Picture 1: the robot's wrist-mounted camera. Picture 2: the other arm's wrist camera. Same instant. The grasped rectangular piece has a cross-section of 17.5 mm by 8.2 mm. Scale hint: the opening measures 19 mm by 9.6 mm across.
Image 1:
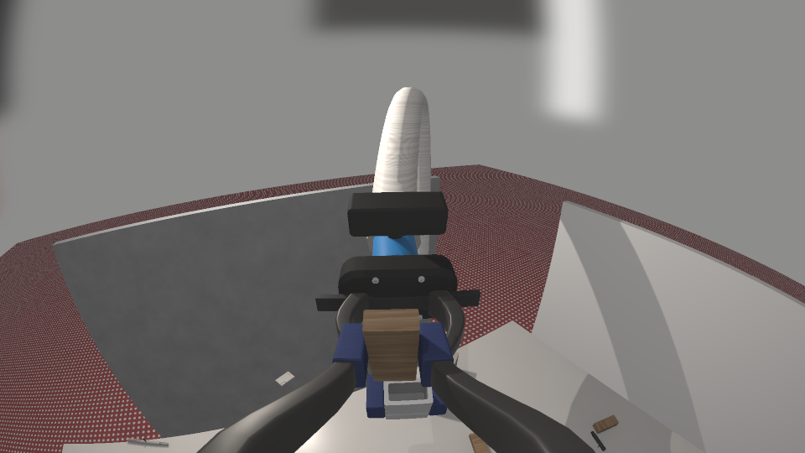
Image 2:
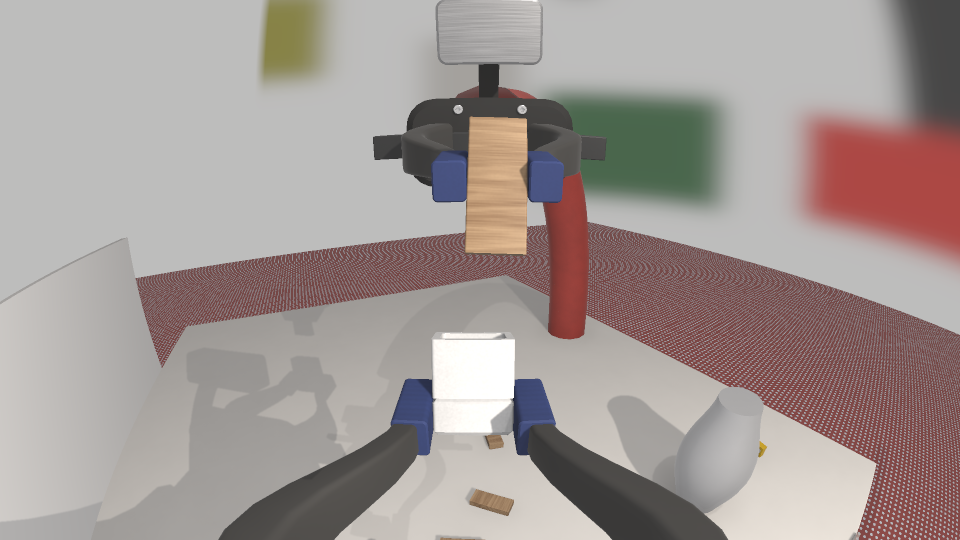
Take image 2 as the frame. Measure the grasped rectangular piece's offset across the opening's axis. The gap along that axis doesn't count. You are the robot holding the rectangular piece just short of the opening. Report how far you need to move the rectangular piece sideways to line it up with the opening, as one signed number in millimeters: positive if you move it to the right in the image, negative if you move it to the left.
-6.4 mm

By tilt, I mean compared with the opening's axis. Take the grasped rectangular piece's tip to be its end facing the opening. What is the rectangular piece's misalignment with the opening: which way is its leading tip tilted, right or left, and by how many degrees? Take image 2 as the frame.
Left, 1.7 degrees

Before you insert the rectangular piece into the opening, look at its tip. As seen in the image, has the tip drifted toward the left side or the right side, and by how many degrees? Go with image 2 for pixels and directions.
The left side, 1.7 degrees

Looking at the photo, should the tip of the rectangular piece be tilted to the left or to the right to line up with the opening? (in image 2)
To the right.
